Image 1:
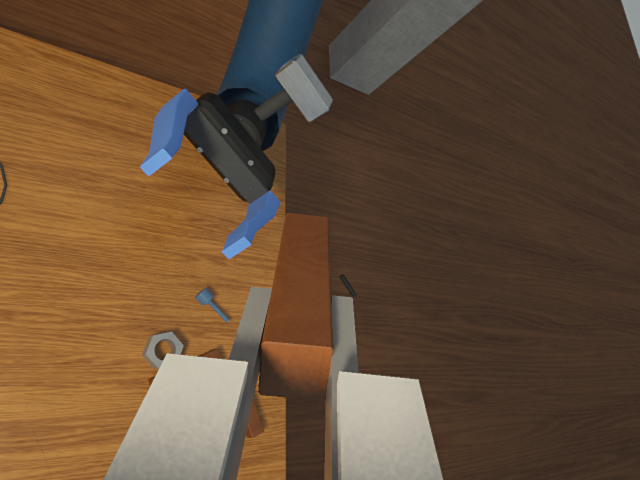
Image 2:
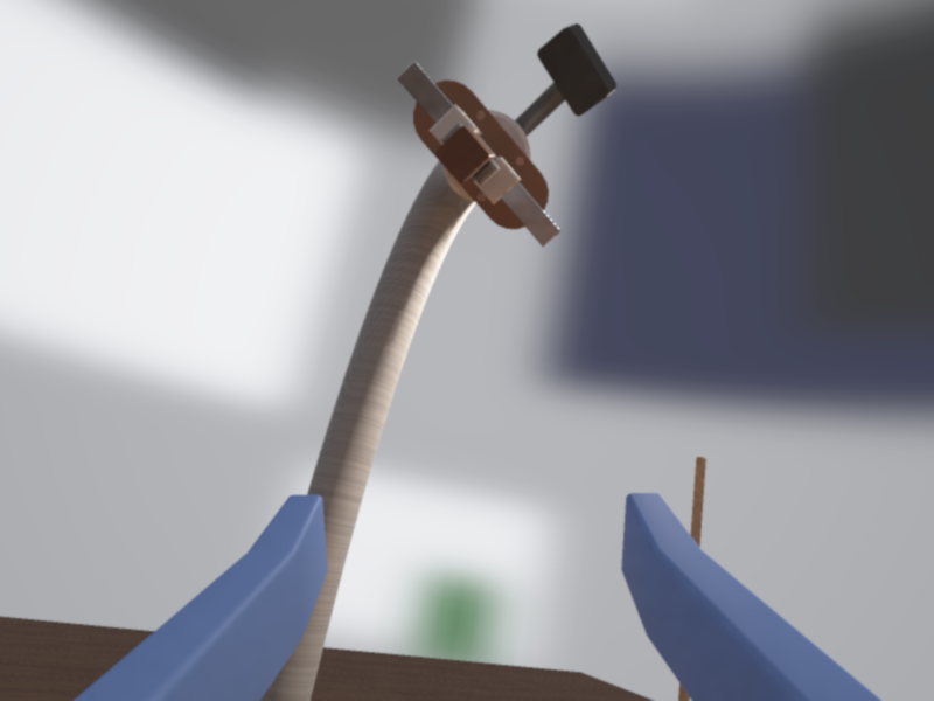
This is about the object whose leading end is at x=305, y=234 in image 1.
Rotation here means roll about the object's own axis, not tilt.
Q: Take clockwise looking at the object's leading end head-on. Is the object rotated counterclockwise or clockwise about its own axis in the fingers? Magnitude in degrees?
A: 0 degrees
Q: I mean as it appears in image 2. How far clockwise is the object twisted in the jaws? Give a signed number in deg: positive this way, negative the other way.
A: 0
